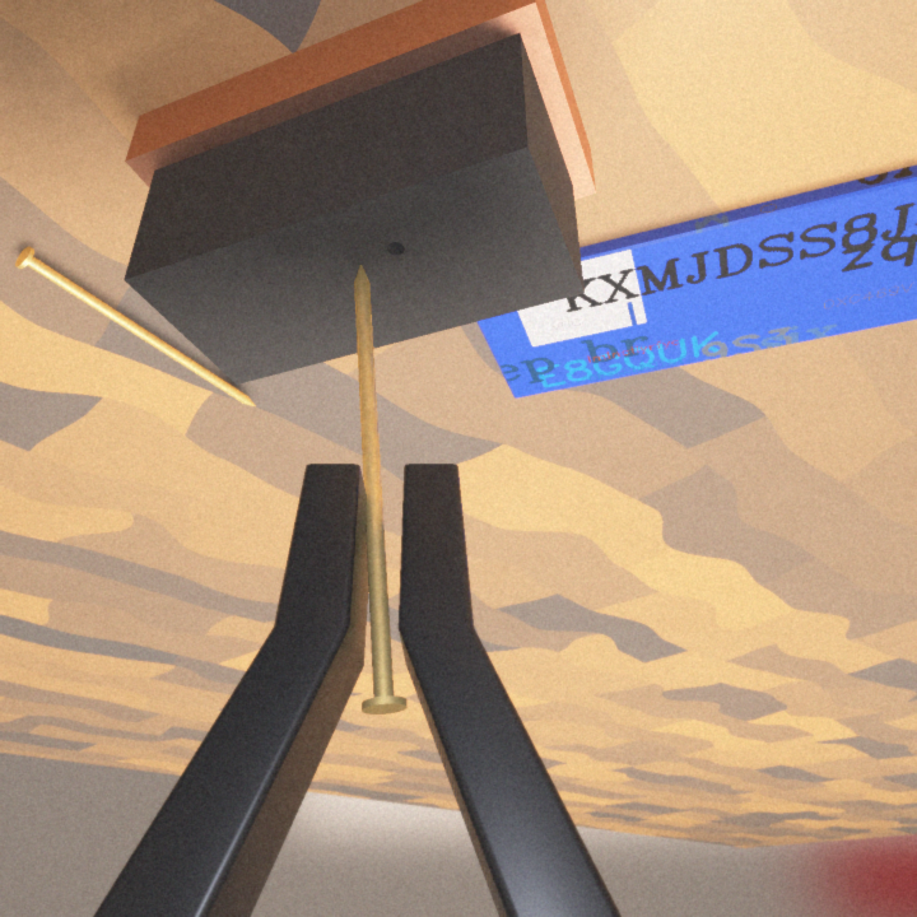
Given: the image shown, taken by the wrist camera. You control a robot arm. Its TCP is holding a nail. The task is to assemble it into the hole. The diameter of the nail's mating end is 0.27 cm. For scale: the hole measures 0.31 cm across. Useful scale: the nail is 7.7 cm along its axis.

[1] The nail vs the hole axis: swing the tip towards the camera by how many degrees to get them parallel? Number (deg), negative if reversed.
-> -1
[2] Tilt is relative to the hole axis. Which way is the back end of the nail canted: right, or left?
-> It's canted right.
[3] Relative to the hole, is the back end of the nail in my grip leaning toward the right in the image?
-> Yes
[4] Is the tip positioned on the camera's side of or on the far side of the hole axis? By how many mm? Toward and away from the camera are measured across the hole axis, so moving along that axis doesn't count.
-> far side, 4.7 mm
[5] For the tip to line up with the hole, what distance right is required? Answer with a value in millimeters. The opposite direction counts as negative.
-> 5.9
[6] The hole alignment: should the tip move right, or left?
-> right
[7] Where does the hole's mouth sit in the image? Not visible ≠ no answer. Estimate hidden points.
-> [395, 248]
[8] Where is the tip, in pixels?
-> [361, 265]
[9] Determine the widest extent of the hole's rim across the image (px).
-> 18 px
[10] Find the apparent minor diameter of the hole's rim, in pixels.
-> 13 px
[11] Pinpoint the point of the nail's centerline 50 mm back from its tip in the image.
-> [374, 519]
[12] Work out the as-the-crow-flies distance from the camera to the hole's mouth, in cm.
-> 14.6 cm
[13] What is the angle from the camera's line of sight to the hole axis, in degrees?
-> 45°
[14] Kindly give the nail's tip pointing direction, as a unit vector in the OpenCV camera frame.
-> [-0.10, -0.87, 0.49]
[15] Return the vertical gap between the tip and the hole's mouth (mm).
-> 0.2 mm
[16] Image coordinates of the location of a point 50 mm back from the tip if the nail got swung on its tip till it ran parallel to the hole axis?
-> [340, 517]
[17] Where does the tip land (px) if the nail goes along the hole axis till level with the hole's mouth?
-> [361, 264]
